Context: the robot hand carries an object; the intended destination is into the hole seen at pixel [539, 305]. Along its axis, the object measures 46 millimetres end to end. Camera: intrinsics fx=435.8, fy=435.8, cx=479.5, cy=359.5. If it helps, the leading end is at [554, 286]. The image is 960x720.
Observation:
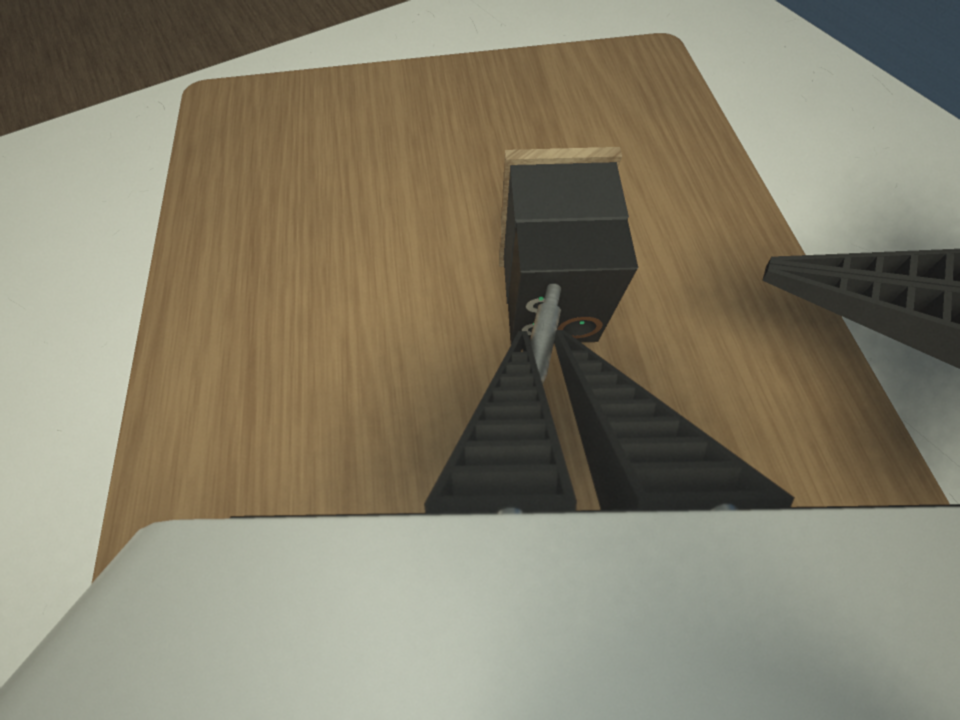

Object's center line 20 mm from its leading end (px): [544, 329]
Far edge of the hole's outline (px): [539, 308]
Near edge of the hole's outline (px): [538, 302]
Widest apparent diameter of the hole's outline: 13 px
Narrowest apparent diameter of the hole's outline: 7 px
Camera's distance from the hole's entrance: 19.2 cm
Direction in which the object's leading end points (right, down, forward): [0.25, -0.88, 0.40]
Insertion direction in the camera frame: [-0.03, -0.91, 0.41]
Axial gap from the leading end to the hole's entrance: 2 mm
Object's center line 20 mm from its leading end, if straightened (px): [560, 330]
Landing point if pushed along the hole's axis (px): [554, 282]
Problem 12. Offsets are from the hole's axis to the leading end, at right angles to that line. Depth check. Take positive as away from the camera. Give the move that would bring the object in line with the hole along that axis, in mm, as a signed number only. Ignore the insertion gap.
+16
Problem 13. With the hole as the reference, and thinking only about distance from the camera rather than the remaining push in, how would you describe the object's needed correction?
Further from the camera
